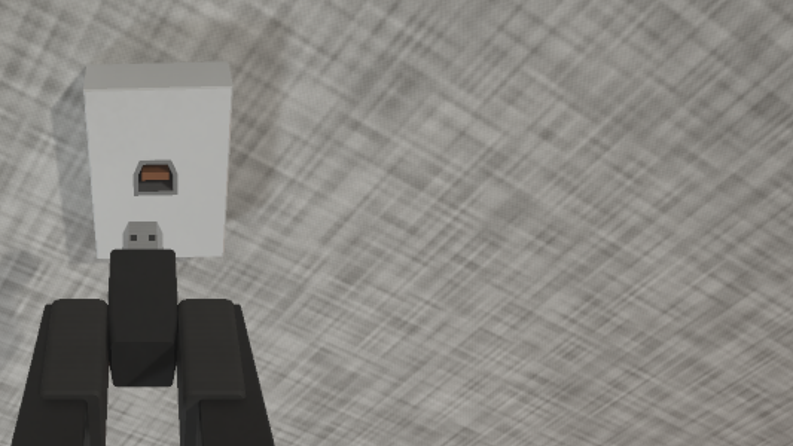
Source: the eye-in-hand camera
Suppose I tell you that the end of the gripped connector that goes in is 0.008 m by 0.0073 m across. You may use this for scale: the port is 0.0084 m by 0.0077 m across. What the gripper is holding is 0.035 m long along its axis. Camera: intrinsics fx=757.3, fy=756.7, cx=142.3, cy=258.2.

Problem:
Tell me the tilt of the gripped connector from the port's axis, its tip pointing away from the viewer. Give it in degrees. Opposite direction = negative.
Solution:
0
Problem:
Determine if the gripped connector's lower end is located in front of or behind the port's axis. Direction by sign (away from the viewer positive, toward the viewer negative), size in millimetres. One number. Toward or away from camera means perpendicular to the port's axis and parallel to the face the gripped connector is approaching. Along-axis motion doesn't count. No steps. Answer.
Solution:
-7.7
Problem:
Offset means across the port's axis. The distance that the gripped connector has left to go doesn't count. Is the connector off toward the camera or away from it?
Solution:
toward
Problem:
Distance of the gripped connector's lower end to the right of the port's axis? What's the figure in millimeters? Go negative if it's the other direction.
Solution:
-2.9
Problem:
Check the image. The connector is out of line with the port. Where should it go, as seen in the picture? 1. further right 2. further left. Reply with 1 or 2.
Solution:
1
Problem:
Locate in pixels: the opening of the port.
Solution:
[155, 178]
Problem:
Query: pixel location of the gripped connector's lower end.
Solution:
[142, 235]
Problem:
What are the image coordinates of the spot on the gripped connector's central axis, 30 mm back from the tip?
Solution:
[142, 341]
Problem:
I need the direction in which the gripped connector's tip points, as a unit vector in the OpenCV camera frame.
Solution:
[0.00, -0.63, 0.78]
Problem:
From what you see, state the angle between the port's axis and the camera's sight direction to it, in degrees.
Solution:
33°
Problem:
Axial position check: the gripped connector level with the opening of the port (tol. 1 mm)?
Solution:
No
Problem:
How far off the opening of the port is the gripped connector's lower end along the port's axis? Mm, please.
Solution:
32.9 mm
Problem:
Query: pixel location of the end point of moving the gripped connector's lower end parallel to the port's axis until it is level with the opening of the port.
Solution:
[142, 150]
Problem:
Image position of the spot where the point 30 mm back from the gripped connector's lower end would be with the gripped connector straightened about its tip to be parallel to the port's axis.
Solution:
[142, 341]
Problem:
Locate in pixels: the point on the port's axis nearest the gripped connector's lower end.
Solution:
[157, 264]
